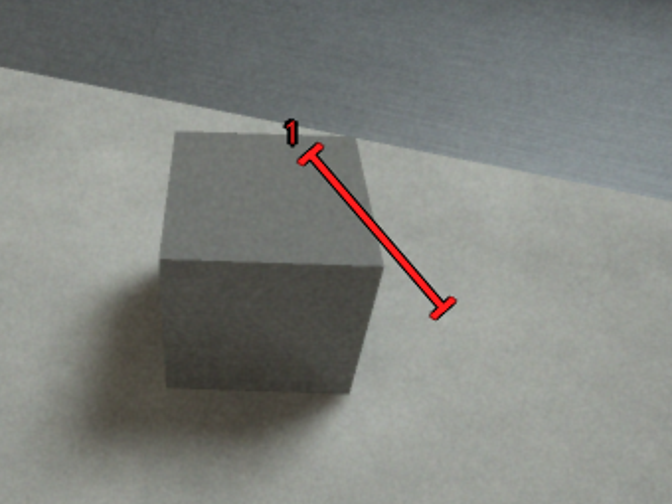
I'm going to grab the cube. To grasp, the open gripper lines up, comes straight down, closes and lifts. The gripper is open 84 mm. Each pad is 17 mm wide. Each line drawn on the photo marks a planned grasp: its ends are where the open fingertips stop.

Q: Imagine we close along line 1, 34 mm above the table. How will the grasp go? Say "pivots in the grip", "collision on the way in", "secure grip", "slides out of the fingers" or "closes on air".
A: slides out of the fingers
